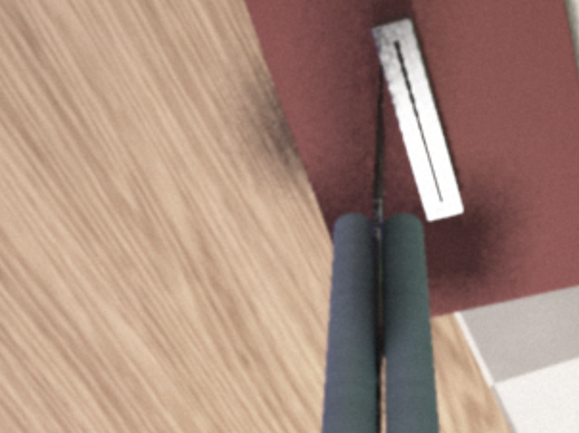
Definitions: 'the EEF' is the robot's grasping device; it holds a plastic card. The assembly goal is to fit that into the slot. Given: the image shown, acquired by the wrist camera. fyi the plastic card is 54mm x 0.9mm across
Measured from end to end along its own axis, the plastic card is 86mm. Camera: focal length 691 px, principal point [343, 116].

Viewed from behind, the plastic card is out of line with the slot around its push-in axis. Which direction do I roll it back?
Counterclockwise

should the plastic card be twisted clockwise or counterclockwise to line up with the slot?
counterclockwise

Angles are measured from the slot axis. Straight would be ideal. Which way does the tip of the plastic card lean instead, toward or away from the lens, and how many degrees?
Away from the lens, 5°

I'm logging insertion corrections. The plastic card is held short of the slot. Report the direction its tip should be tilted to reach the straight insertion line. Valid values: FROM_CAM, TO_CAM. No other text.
TO_CAM

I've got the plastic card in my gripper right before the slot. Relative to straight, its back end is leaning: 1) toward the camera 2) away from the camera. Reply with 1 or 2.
1

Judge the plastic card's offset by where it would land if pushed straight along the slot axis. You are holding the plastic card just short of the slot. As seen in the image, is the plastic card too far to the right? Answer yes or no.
No

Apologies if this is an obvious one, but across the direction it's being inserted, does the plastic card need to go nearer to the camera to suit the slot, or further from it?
nearer

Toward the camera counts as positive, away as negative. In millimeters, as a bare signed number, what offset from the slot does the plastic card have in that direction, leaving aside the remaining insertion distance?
-2.7
